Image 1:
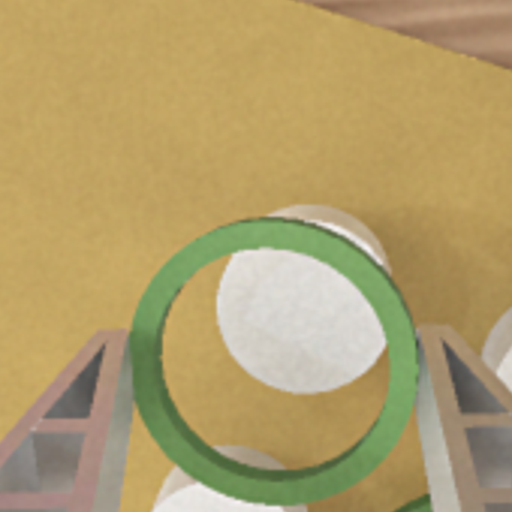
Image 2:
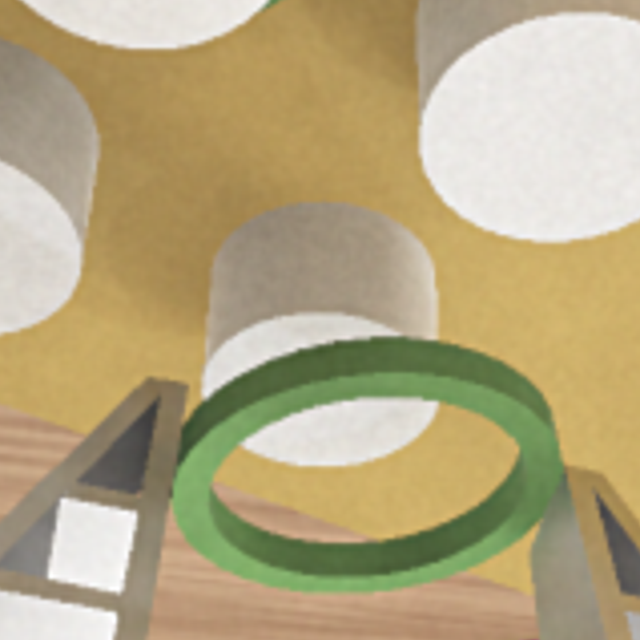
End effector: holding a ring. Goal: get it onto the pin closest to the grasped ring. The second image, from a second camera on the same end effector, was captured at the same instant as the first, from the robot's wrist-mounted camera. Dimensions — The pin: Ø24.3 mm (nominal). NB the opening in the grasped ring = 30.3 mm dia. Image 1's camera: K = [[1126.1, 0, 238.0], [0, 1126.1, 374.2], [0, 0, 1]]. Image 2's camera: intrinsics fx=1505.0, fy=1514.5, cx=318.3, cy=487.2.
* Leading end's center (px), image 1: (274, 359)
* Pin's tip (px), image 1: (305, 308)
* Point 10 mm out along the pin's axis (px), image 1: (301, 326)
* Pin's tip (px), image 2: (320, 394)
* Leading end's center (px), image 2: (363, 459)
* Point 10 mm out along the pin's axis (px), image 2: (319, 473)
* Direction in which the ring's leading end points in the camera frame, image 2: [-0.08, -0.83, 0.55]
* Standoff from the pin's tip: 10.8 mm
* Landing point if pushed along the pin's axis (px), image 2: (363, 373)
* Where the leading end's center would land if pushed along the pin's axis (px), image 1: (280, 338)
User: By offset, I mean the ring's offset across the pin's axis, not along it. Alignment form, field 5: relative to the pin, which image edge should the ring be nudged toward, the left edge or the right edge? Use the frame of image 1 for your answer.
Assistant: Right edge
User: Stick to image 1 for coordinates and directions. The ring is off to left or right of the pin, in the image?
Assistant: Left
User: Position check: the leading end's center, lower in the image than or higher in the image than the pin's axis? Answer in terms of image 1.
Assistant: Lower
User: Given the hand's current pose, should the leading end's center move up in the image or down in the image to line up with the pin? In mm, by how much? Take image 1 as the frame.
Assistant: 4.4 mm up
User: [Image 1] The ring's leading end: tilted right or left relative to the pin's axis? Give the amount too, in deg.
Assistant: 6° right
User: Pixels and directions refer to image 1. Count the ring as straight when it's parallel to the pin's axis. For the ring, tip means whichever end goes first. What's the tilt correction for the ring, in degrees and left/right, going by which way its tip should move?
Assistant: 6° left
